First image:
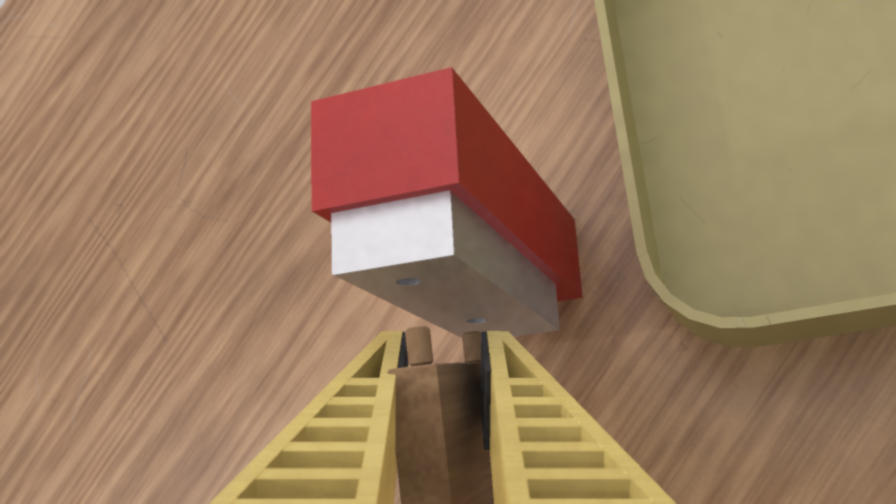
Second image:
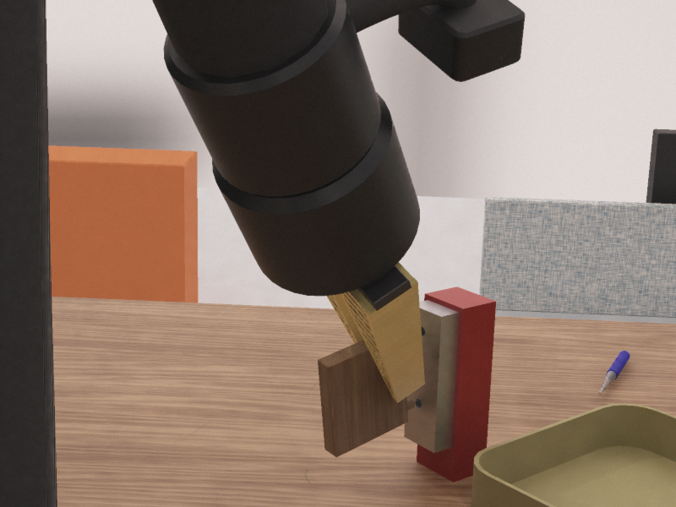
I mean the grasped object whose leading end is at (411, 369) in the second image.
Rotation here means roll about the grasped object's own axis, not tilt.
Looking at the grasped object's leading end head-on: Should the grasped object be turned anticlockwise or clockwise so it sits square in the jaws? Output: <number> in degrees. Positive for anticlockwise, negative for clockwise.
17
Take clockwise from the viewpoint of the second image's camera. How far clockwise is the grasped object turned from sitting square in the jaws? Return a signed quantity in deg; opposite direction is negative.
-17
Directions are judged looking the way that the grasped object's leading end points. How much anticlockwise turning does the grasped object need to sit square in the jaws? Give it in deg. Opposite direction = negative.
-17
